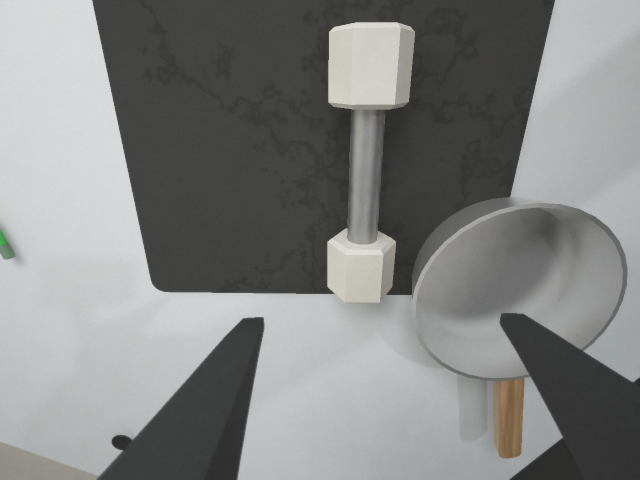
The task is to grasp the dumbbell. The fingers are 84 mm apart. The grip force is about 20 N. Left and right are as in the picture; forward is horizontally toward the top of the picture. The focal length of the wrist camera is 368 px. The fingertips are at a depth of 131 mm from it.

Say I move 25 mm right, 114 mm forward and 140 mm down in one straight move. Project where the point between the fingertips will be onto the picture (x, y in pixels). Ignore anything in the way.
(403, 9)

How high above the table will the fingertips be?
47 mm

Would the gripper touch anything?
No.
